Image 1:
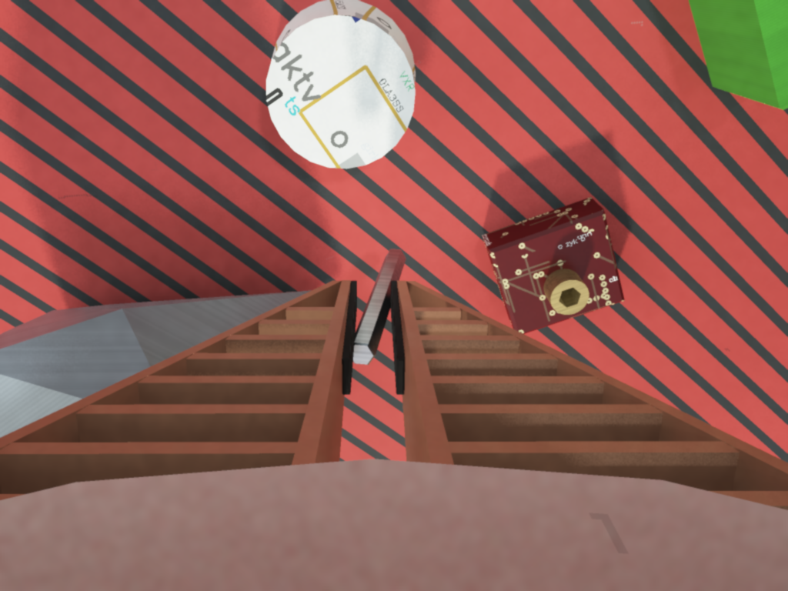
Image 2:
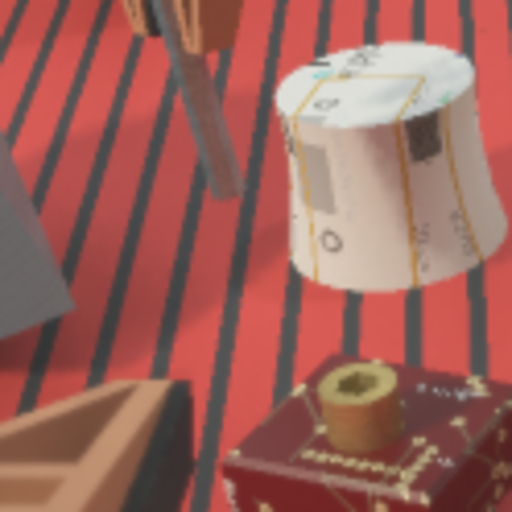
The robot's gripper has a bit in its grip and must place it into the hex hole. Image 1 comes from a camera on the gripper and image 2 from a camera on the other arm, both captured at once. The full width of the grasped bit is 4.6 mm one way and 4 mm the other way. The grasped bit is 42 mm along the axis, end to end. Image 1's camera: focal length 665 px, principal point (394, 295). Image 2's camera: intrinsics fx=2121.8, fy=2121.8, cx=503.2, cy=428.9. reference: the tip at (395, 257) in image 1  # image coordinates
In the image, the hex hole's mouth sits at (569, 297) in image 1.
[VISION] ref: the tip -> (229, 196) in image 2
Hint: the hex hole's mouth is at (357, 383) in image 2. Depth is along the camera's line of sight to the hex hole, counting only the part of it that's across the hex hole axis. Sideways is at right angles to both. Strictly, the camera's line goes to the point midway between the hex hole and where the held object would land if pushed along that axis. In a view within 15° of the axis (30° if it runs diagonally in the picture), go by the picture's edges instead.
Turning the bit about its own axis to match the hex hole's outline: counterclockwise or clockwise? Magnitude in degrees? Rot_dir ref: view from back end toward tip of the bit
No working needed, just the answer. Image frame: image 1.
21 degrees counterclockwise
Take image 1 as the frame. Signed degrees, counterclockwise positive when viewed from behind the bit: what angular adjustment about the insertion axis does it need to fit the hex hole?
+21
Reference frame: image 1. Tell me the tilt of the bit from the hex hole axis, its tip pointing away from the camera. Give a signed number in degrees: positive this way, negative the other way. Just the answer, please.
5
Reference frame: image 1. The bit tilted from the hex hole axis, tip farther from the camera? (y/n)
Yes
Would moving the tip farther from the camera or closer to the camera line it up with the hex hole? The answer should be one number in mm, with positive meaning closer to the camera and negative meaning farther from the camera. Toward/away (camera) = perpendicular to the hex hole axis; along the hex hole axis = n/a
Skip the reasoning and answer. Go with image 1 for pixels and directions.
-29.6
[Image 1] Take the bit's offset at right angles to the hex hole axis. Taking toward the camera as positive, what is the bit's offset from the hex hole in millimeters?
29.6 mm
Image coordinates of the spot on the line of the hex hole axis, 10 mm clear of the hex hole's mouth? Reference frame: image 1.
(582, 317)
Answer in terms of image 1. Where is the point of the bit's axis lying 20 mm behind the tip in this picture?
(381, 296)
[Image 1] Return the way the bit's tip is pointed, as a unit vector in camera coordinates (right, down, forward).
[0.14, -0.43, 0.89]
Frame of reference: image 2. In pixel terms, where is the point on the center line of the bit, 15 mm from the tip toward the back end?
(196, 87)
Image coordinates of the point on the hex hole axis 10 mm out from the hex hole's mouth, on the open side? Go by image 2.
(344, 309)
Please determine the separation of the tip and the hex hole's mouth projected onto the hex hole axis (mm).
6.5
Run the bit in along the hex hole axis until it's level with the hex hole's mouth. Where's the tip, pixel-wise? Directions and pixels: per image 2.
(238, 239)
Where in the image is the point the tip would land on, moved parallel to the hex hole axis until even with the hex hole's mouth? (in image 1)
(394, 246)
